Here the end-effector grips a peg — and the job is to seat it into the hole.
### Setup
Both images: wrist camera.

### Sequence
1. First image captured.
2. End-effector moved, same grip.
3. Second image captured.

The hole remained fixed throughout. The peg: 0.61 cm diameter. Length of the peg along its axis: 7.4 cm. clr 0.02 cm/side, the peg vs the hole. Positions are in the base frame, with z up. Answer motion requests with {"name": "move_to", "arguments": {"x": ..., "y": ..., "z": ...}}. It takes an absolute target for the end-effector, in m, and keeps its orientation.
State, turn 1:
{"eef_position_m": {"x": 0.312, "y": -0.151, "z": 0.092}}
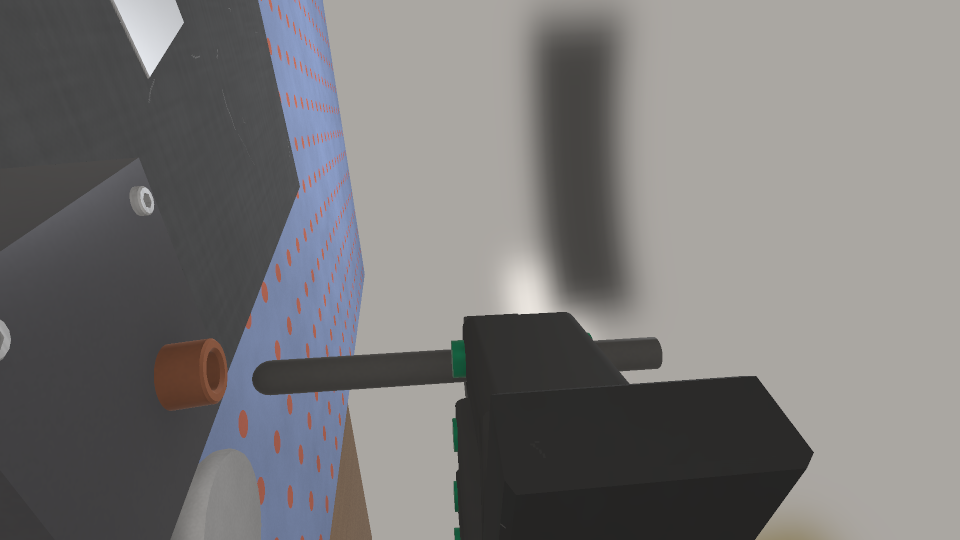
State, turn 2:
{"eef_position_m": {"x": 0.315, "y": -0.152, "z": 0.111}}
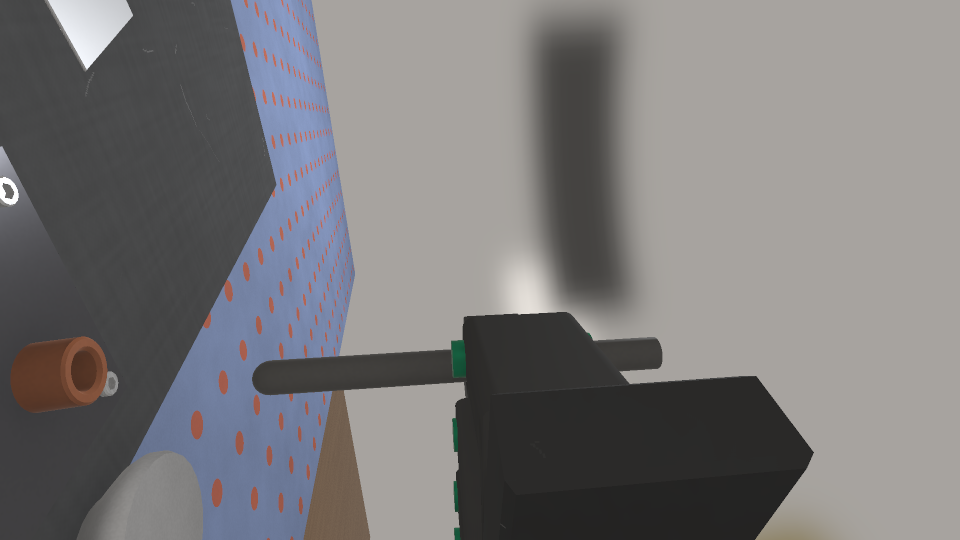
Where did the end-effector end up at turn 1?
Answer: {"x": 0.312, "y": -0.151, "z": 0.092}
